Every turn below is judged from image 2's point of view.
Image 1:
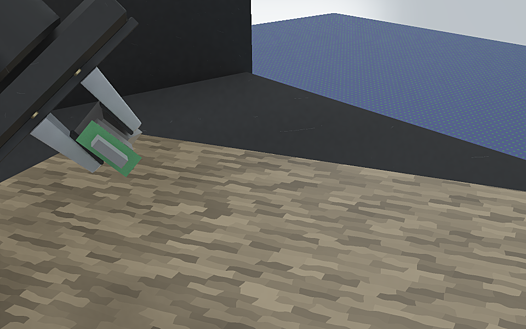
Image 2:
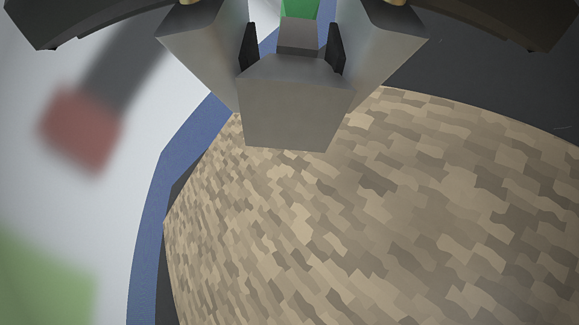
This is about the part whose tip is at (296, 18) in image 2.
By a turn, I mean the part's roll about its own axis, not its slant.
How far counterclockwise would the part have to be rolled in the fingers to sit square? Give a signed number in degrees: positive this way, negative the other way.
6
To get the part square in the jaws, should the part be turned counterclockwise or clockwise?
counterclockwise
